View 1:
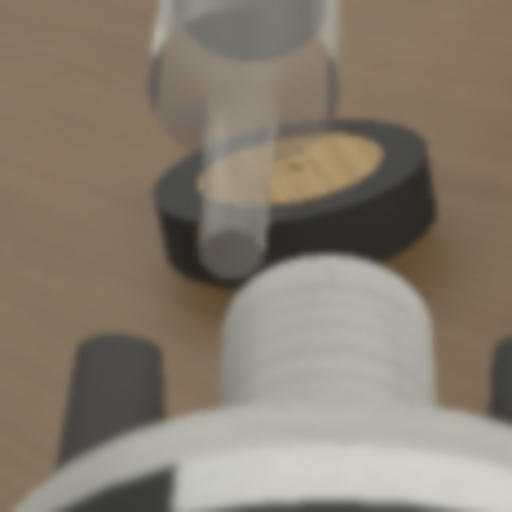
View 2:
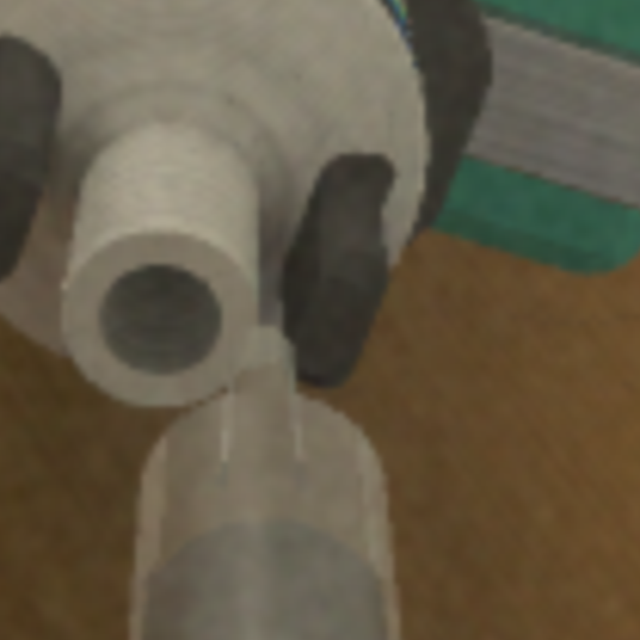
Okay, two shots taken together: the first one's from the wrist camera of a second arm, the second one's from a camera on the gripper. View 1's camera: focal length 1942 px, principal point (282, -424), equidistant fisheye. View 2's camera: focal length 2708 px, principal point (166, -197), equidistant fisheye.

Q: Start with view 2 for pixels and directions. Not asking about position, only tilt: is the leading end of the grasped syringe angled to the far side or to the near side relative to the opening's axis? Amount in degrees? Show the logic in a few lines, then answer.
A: If it were straight, the grasped syringe would be seen about 27° from end-on
It's seen about 25° from end-on
Its tail end leans 27 - 25 = 2° to the near side, so its leading end points to the far side
Answer: Far side, 2°

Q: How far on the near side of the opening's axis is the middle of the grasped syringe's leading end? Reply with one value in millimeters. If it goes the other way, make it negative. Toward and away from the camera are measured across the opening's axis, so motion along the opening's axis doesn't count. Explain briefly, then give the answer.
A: View 2: leading end at (260, 353), opening at (160, 320)
View 1: leading end at (231, 254), opening at (327, 338)
Let g be the gap along the axis, d the offset away from view 2's camera, and s the offset to the right in view 2
s ≈ 7.8 mm
In view 2 it looks 2.0 mm out along the axis: 0.44 g + 0.9 d - 0.04 s = 2.0
In view 1 it looks 6.5 mm out along the axis: 0.63 g - 0.74 d + 0.23 s = 6.5
Solving: g = 6.7 mm, d = -0.7 mm
Answer: 0.7

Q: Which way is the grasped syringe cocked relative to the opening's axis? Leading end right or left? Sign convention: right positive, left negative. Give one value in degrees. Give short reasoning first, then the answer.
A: Leading end at (260, 353)
30 mm back along its center line: (263, 545)
If it were straight, that would be at (261, 555)
The difference has a component of 1.8 px right
At about 15.26 px/mm, that's 1.8 / 15.26 = 0.1 mm
Its tail end leans asin(0.1 / 30) = 0° that way
Answer: 0
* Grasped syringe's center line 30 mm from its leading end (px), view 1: (246, 51)
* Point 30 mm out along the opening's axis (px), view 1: (326, 125)
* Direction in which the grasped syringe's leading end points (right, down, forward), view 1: [-0.02, 0.31, -0.95]
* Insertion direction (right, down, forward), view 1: [-0.02, 0.28, -0.96]
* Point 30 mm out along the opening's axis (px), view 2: (146, 510)
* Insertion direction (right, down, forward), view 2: [0.03, -0.26, 0.97]
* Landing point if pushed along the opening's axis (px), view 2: (260, 315)
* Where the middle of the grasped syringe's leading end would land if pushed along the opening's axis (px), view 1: (228, 307)

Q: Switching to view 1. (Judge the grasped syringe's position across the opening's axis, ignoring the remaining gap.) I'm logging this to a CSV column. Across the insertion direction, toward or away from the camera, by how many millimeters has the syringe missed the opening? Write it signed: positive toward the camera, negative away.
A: 2.7
